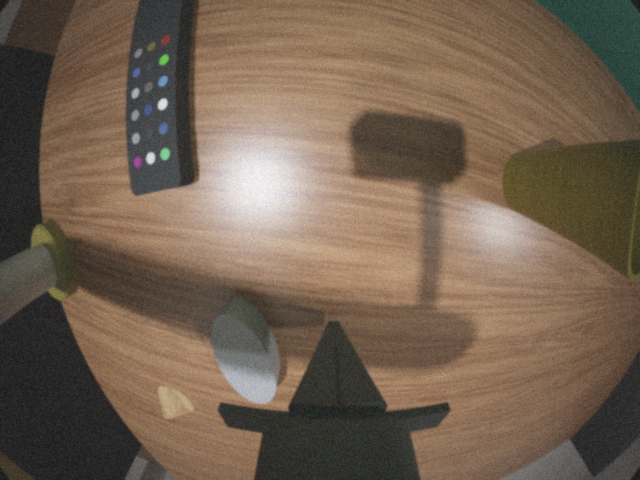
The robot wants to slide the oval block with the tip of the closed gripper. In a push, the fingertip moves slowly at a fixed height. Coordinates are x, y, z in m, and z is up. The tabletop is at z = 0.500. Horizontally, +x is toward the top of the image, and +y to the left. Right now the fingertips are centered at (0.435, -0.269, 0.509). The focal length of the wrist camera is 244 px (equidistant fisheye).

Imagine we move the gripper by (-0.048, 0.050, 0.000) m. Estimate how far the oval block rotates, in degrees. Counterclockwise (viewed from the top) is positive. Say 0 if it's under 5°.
-23

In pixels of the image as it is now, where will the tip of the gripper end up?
(268, 370)

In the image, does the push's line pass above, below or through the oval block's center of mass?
Below it
